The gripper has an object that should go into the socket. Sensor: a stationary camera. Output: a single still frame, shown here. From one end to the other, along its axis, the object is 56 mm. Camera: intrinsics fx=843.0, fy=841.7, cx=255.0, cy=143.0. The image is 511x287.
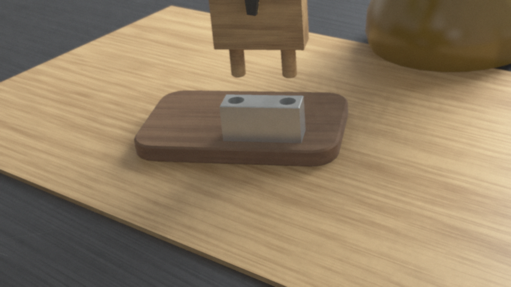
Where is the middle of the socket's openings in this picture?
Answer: [261, 100]

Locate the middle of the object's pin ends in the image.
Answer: [264, 75]

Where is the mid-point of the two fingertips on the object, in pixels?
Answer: [259, 6]

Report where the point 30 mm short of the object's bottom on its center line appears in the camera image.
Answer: [259, 14]

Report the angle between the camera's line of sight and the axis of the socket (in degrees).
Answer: 65°

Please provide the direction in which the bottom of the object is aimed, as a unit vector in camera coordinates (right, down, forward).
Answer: [0.08, 0.88, 0.47]

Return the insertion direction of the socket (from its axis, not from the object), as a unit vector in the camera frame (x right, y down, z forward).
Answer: [0.08, 0.88, 0.47]

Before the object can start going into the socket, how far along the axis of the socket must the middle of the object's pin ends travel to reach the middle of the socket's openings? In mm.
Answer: 8.5 mm

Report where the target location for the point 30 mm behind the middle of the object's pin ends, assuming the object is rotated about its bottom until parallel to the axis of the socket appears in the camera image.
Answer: [259, 14]

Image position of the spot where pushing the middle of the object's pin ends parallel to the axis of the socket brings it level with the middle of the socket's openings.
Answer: [265, 92]

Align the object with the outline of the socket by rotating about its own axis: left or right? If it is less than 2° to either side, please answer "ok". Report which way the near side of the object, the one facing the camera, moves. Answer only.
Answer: ok

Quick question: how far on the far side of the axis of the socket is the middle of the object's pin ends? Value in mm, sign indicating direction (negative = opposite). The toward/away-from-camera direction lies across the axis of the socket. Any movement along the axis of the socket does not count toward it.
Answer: 9.3

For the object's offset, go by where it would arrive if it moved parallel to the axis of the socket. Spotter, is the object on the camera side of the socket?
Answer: No

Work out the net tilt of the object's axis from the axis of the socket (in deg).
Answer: 0°
